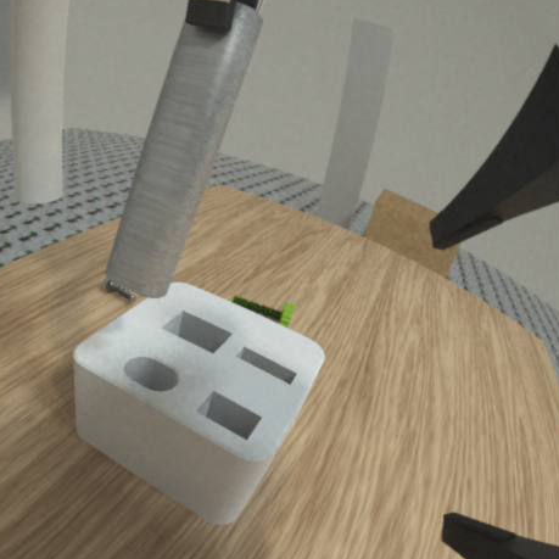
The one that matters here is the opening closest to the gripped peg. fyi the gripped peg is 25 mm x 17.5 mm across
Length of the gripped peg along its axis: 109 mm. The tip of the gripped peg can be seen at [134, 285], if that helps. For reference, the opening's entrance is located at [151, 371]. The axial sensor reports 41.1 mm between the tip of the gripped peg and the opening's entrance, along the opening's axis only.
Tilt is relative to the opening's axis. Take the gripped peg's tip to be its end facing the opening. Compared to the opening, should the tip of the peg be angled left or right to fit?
Right.
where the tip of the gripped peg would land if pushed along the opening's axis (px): [128, 367]

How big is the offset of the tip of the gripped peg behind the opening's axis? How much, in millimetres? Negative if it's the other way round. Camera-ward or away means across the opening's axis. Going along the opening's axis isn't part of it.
1.1

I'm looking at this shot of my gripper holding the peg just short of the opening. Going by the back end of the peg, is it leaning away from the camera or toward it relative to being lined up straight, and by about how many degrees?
Away from the camera, 10°

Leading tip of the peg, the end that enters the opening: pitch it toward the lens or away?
Away

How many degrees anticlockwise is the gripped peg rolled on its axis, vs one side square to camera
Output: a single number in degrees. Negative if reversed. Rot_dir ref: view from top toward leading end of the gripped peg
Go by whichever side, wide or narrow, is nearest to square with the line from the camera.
-22

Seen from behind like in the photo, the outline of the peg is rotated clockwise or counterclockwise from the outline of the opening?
counterclockwise
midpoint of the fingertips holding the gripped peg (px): [221, 32]
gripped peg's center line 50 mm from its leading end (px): [177, 157]
